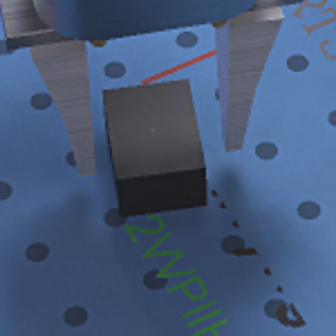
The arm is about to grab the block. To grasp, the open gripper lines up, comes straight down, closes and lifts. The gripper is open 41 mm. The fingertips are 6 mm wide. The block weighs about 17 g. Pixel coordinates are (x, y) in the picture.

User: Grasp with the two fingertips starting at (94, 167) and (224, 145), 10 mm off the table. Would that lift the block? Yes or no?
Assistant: Yes
